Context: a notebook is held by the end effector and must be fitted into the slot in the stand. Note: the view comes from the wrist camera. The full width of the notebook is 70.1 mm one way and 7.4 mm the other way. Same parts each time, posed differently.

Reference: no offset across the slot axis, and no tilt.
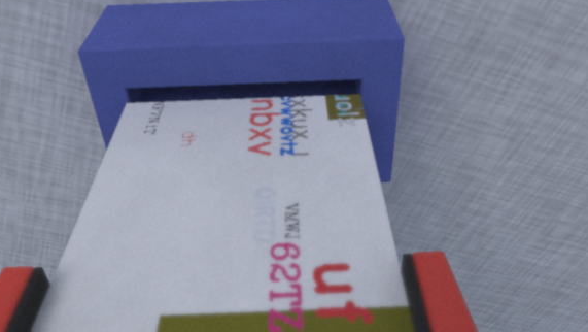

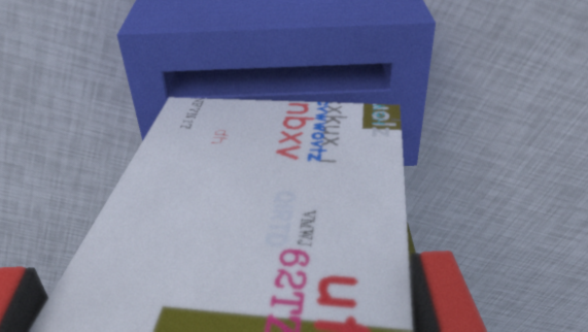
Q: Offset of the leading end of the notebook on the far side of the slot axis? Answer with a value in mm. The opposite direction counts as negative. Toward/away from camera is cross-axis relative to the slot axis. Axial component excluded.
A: 2.6
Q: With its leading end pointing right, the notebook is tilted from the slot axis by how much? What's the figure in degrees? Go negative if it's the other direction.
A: 9
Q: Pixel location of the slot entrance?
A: [278, 81]

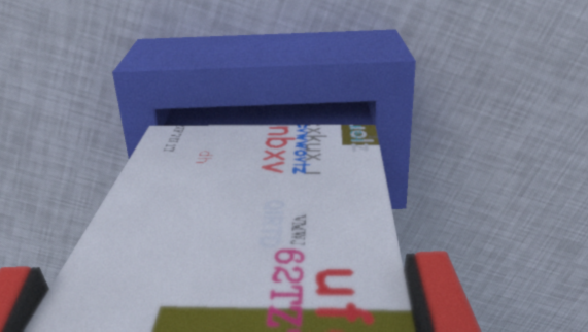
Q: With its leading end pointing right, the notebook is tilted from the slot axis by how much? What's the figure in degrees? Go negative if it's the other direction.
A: 4
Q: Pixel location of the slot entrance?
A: [266, 119]

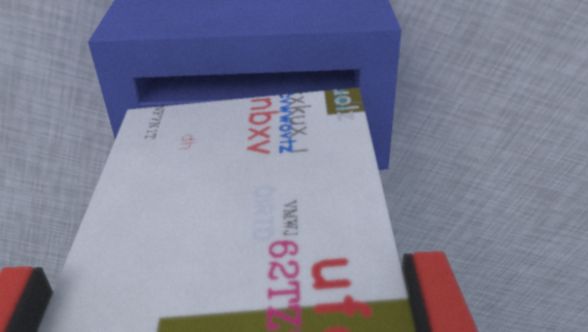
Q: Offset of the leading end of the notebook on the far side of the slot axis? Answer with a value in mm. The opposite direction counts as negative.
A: -0.8
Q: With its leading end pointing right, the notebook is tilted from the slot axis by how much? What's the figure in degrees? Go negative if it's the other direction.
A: 0
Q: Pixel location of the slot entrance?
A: [248, 87]

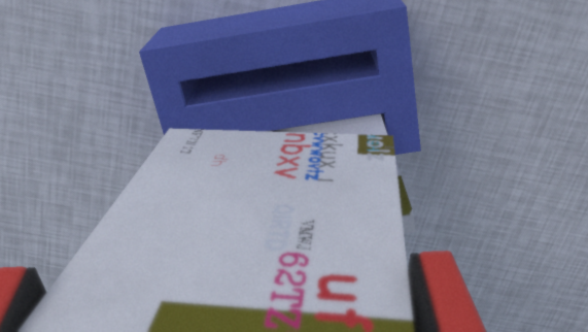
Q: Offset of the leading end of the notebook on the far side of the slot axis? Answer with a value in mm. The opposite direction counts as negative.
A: 8.3
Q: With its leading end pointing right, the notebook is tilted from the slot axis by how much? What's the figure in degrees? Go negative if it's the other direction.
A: 6
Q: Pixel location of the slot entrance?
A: [279, 78]

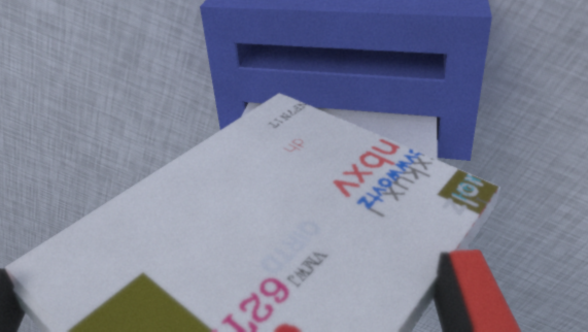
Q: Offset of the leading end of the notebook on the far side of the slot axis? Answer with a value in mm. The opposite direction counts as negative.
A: 1.1
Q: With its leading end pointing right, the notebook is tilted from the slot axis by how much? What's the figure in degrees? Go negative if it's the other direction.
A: 27
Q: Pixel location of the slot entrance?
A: [337, 61]
